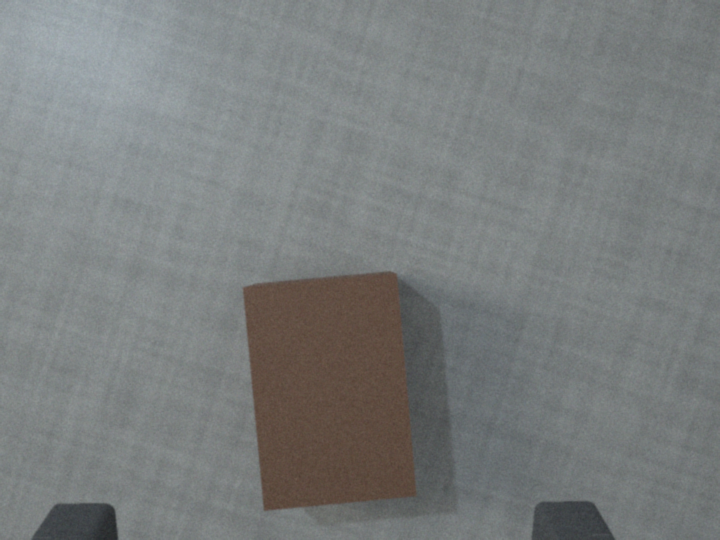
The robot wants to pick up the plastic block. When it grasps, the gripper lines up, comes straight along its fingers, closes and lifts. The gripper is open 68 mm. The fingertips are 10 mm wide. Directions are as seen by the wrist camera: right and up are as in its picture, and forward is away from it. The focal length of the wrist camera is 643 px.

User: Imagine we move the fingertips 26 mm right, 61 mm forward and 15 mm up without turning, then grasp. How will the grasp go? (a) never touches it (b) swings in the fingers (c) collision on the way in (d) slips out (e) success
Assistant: c
